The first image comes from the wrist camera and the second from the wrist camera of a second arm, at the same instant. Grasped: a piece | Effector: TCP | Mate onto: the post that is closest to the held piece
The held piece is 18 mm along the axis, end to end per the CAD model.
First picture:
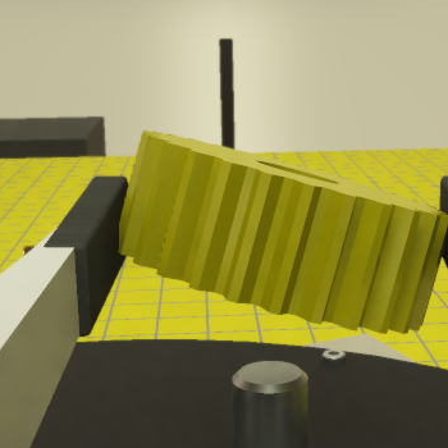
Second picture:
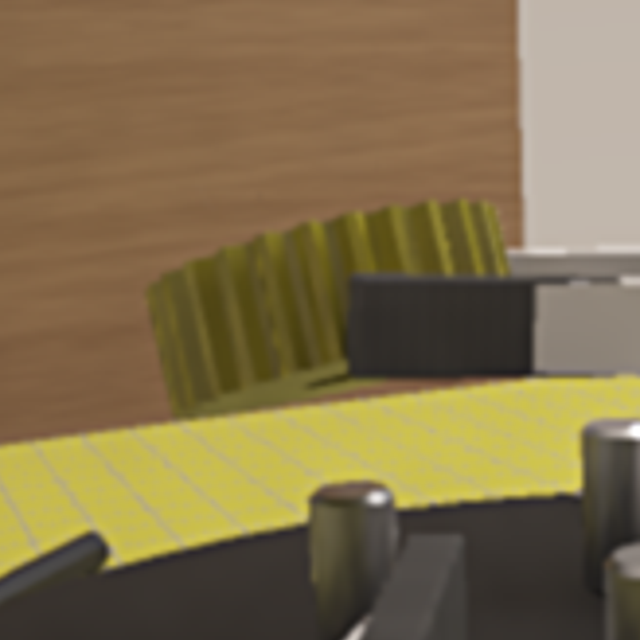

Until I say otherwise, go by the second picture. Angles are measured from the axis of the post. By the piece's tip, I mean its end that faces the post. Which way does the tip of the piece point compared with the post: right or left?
Right
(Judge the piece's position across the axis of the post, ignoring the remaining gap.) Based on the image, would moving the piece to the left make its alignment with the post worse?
No
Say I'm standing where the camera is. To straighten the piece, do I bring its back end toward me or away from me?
Toward
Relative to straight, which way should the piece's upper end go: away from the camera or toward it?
Its upper end should go toward the camera.
